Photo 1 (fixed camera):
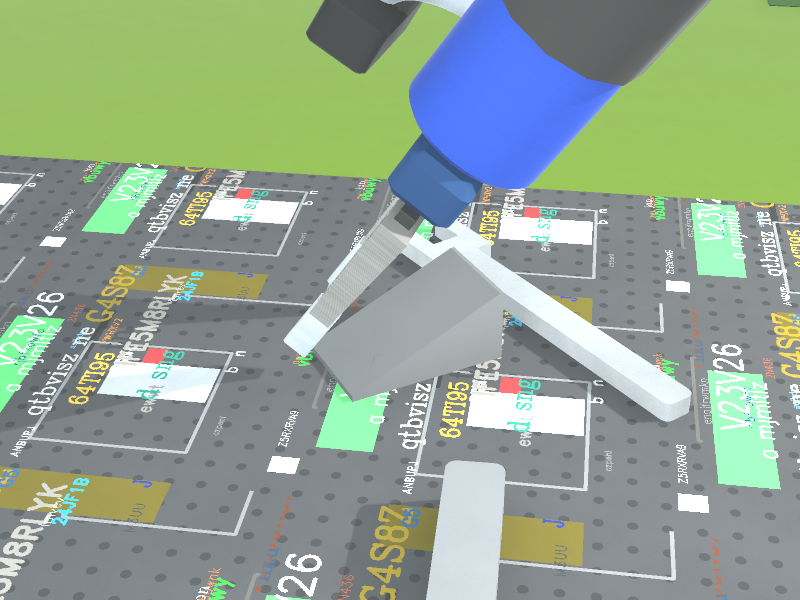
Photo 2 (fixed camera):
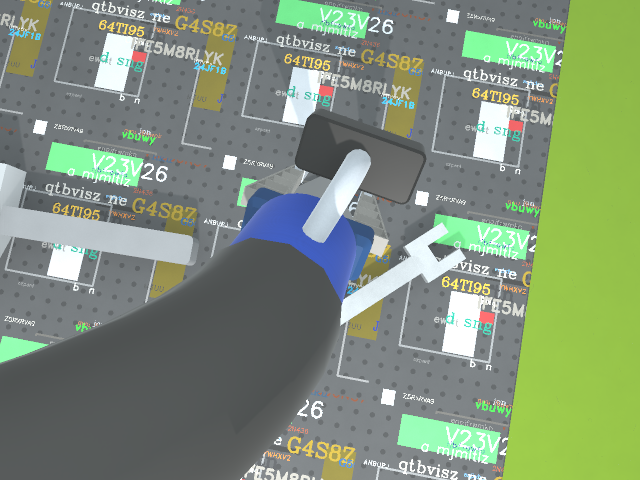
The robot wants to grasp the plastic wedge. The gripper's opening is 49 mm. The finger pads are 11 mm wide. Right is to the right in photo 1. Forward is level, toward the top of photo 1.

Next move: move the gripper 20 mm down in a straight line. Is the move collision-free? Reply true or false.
false
